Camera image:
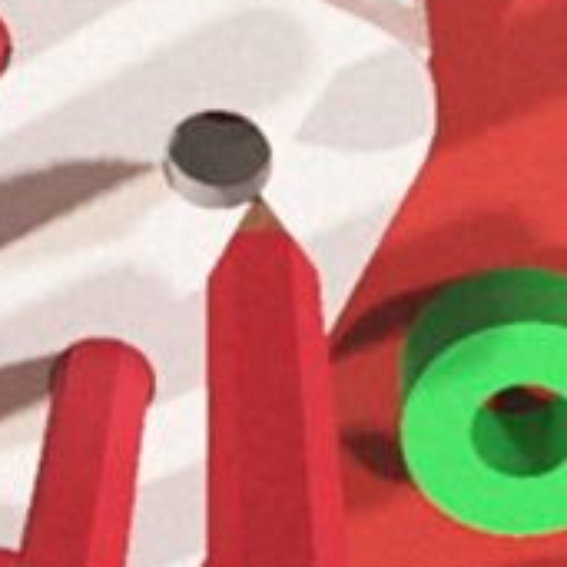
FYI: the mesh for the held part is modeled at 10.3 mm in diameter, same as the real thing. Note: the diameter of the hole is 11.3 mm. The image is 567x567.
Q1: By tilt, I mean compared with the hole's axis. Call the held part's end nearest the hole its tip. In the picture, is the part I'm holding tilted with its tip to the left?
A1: Yes
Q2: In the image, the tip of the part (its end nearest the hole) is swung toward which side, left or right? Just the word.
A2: left
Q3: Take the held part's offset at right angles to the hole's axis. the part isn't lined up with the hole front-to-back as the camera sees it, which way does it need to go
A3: back, away from the camera
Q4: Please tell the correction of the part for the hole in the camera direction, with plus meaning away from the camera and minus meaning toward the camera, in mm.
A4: +0.8 mm
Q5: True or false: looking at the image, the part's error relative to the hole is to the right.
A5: True
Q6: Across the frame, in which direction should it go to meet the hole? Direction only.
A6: left
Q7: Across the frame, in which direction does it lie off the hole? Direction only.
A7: right
